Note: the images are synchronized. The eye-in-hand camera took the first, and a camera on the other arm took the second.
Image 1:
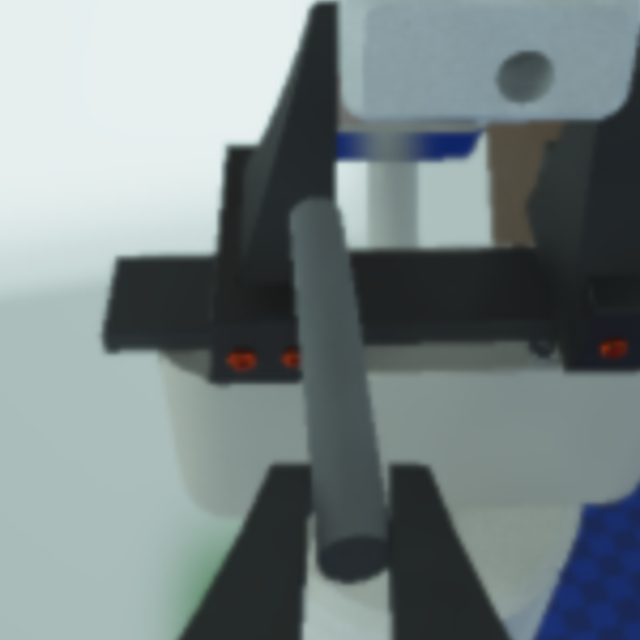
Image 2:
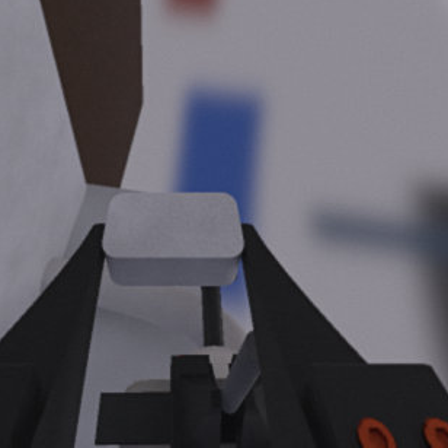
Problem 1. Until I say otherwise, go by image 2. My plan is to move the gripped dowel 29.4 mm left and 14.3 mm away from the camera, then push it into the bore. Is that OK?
Not yet. Swing the gripped dowel's rear end 3° right and 2° away from the camera, pivoting on its tip. Then make that move, and guide it straight in.
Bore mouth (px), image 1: (525, 77)
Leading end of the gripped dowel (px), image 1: (316, 218)
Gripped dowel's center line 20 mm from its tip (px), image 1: (329, 330)
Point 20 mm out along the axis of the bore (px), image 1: (565, 168)
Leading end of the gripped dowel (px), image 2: (258, 345)
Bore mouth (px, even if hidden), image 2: (159, 262)
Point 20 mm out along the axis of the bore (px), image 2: (161, 292)
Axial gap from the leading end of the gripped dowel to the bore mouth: 0.4 mm
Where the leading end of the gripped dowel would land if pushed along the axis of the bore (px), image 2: (258, 345)
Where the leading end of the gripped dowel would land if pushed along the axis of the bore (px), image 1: (316, 216)
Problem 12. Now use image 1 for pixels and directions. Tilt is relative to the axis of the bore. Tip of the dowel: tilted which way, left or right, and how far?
3° to the left
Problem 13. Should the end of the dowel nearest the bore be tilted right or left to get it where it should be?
right
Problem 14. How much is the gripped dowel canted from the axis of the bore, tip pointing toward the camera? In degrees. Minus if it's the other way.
2
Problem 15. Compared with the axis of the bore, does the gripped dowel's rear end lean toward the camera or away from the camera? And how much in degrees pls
2° away
